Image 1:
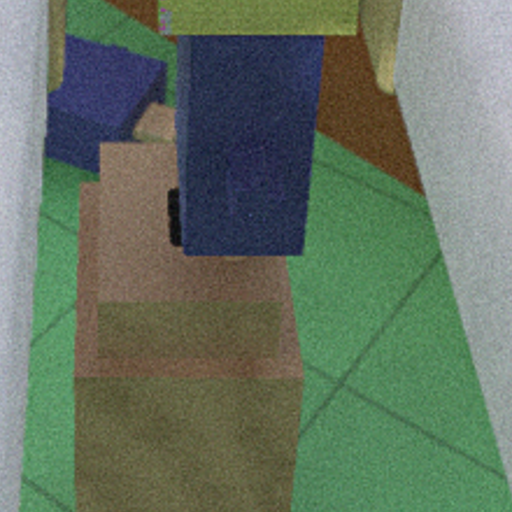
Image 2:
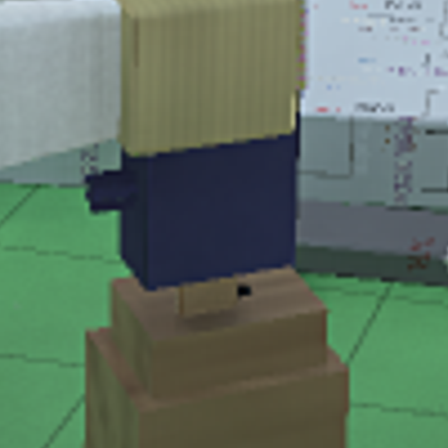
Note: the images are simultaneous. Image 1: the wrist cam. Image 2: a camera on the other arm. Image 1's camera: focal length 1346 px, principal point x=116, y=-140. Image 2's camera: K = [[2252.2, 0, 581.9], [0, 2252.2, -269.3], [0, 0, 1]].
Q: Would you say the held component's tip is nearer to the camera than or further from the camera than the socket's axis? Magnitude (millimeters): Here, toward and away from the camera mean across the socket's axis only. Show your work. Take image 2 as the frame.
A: Image 2: tip at x=205, y=308, socket at x=218, y=294
Image 1: tip at x=232, y=234, socket at x=184, y=216
Let g be the gap along the axis, d the offset away from image 2's camera, and s the offset to the right in image 2
s ≈ -1.3 mm
In image 2 it looks -1.4 mm out along the axis: 0.89 g + 0.45 d = -1.4
In image 1 it looks 4.1 mm across the axis (right is positive): -0.96 d + 0.28 s = 4.1
Solving: g = 0.8 mm, d = -4.6 mm
So: Nearer, 4.6 mm
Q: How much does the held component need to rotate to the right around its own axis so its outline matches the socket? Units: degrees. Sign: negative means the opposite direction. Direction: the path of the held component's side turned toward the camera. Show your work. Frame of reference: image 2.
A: Across its tip, its midline runs from x=176, y=313 to x=234, y=303
Matched to the socket, that would run from x=176, y=313 to x=234, y=303
So it's rolled about 0°
So: 0
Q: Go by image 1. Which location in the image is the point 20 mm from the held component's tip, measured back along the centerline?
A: x=244, y=44
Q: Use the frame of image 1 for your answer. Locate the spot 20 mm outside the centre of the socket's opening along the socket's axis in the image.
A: x=192, y=30
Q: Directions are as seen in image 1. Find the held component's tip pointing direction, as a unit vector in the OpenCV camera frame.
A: [-0.01, 0.88, 0.47]
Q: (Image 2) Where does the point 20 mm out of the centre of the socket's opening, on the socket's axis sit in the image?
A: x=223, y=121
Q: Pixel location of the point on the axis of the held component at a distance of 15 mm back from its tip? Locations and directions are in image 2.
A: x=209, y=177
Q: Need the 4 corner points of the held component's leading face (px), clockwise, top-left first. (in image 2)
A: x=173, y=309, x=230, y=298, x=237, y=307, x=179, y=317
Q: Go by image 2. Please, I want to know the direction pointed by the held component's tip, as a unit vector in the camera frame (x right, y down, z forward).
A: [-0.06, 0.98, 0.21]
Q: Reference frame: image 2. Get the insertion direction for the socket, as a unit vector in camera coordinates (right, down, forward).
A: [-0.06, 0.98, 0.21]
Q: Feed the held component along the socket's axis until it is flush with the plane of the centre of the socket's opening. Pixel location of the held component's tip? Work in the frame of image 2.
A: x=205, y=314
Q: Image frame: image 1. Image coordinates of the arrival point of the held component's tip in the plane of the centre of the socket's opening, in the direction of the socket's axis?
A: x=231, y=240
